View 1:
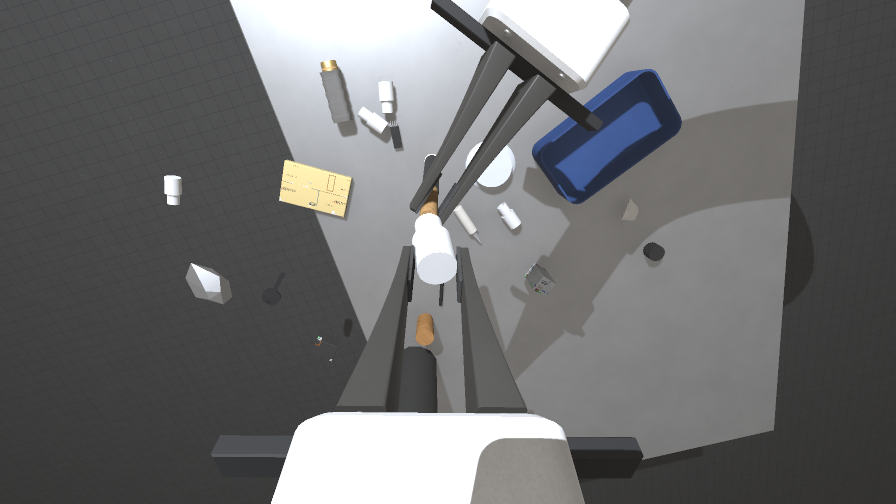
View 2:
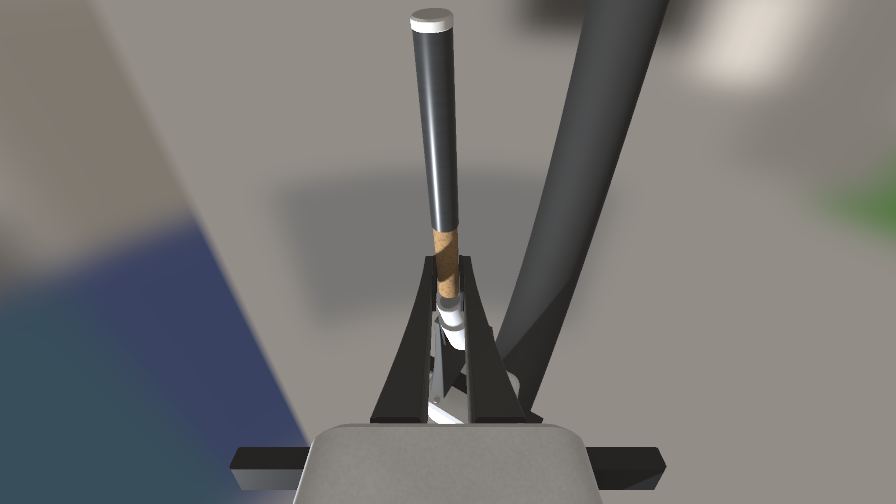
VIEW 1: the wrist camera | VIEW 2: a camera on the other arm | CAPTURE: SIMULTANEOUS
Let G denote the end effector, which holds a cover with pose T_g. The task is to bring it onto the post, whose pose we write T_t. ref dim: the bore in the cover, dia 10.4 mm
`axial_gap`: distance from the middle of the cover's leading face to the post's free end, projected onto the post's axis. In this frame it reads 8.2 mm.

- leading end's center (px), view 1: x=428, y=225
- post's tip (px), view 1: x=428, y=218
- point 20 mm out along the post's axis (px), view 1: x=427, y=234
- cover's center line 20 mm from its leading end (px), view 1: x=432, y=247
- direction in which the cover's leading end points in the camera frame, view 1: [-0.15, -0.59, 0.79]
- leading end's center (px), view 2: x=449, y=299
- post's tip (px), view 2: x=449, y=289
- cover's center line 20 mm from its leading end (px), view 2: x=458, y=320
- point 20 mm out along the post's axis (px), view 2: x=450, y=313
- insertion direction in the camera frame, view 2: [-0.04, -0.69, -0.72]
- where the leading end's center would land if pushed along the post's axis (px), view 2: x=449, y=289
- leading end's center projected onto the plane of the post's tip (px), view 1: x=428, y=218
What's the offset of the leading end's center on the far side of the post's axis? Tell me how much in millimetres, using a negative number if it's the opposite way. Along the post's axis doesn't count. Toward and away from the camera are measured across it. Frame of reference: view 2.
0
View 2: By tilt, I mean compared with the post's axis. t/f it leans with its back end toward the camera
false
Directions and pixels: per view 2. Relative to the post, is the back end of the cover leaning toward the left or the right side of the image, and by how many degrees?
Toward the right side, 11 degrees
